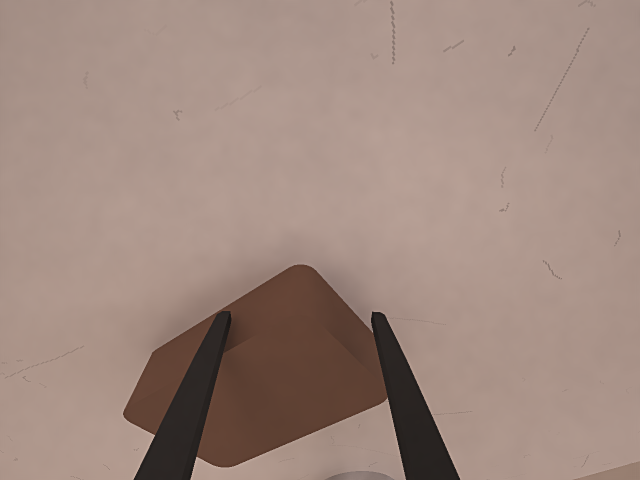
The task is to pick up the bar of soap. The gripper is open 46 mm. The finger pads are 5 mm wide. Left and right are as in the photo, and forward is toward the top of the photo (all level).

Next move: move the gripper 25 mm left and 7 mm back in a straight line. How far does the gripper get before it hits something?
About 9 mm
